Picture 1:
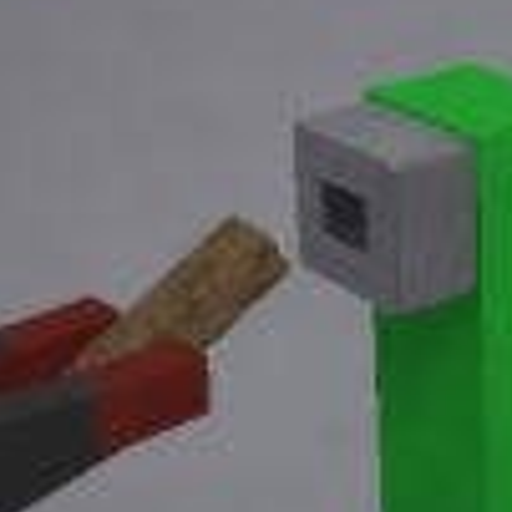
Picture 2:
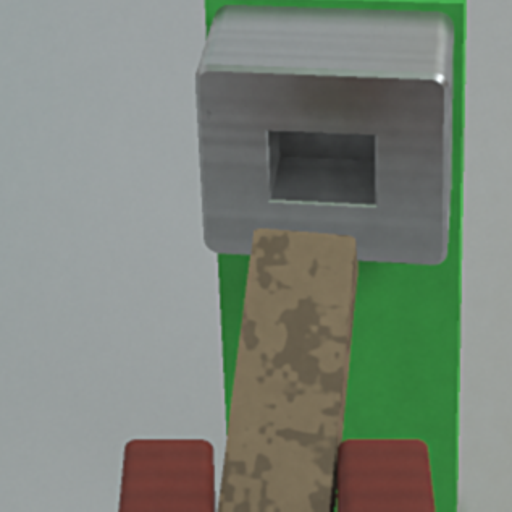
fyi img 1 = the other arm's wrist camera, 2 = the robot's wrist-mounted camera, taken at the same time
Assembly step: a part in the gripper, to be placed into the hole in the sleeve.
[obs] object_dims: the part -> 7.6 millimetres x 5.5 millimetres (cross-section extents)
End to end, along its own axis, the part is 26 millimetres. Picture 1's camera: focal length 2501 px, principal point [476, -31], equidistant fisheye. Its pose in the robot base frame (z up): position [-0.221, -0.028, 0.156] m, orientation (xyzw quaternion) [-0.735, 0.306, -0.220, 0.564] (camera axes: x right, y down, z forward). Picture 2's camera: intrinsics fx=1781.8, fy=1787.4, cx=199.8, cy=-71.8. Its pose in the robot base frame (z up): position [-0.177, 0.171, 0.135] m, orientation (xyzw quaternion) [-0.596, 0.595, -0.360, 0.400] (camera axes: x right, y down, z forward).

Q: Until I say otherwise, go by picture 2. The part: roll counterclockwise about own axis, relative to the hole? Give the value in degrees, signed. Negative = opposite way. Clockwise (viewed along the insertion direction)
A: -1
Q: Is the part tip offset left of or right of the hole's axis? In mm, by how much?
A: 0 mm
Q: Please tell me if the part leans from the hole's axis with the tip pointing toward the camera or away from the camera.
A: Toward
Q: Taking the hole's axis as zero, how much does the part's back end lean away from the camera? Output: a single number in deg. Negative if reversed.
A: 31
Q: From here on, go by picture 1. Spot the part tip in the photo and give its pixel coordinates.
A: [263, 240]
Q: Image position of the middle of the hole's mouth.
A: [343, 217]
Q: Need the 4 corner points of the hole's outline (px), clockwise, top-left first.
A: [320, 179], [364, 200], [367, 256], [323, 234]
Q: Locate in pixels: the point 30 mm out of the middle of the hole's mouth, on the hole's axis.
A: [106, 282]
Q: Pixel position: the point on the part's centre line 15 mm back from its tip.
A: [163, 333]
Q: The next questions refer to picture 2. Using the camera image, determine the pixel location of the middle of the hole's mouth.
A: [321, 169]
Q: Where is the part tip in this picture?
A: [307, 245]
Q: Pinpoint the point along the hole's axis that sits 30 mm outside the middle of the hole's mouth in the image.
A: [277, 416]
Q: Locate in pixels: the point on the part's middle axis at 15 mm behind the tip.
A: [285, 440]
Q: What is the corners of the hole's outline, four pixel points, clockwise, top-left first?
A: [267, 131], [375, 136], [375, 206], [270, 200]
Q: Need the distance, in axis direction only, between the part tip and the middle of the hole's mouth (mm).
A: 10 mm
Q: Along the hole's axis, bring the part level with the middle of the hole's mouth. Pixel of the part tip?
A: [320, 169]
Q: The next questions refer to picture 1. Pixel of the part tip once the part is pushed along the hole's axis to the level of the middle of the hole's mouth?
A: [343, 217]
